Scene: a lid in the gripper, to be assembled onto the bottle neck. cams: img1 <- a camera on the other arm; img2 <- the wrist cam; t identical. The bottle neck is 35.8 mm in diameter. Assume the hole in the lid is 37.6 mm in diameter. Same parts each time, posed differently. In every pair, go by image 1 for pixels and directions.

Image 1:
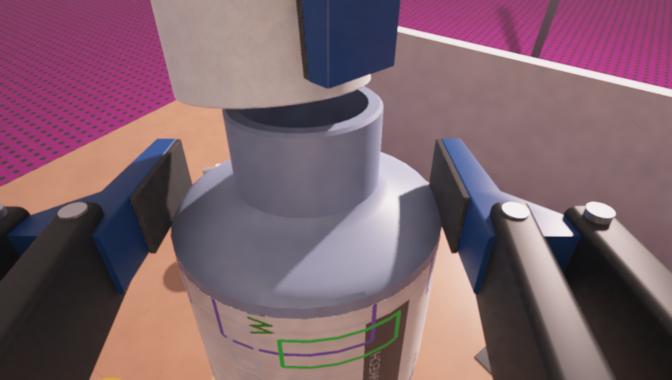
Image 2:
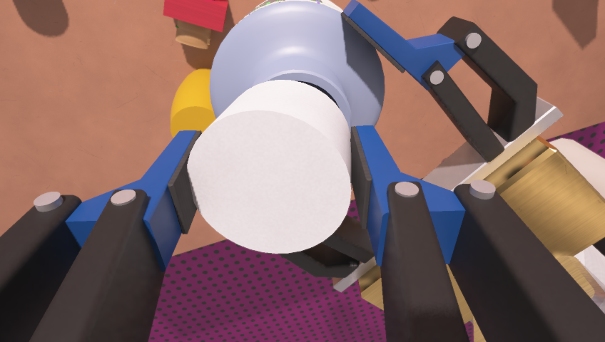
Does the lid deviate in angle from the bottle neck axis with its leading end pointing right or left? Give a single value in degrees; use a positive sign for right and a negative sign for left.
2
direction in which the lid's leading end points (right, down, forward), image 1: [0.06, 0.90, 0.43]

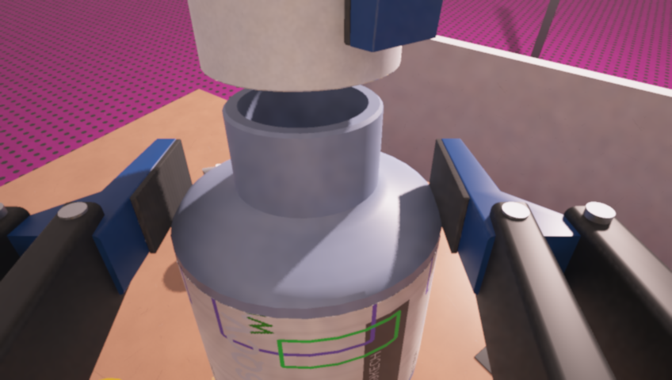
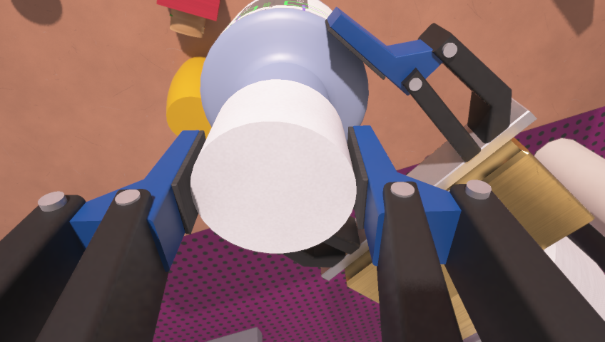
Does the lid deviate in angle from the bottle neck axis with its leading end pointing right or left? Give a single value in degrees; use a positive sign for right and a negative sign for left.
0
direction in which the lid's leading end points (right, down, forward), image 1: [0.00, 0.84, 0.54]

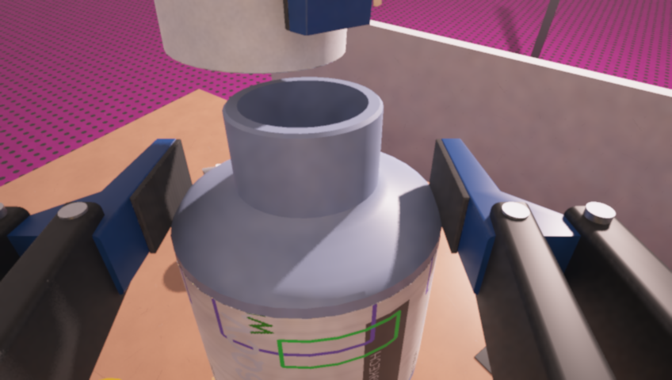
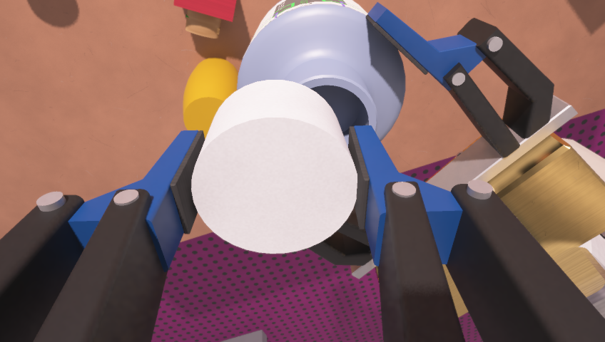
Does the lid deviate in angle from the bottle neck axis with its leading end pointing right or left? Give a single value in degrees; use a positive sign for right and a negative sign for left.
-3
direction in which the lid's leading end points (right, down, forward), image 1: [-0.05, 0.82, 0.56]

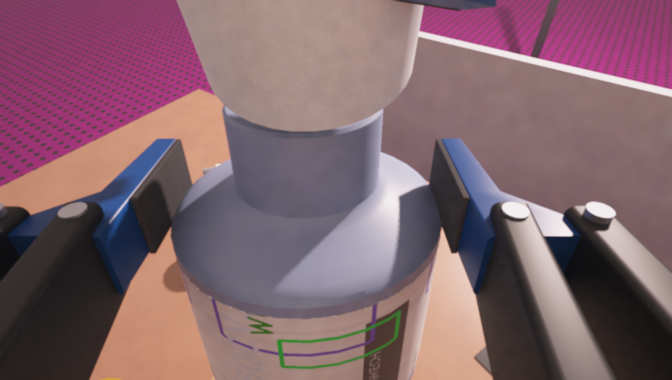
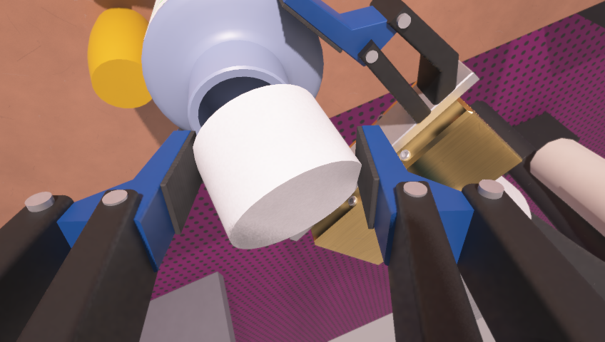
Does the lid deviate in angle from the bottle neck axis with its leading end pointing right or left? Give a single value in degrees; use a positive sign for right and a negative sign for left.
3
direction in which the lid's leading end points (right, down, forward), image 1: [0.02, 0.55, 0.83]
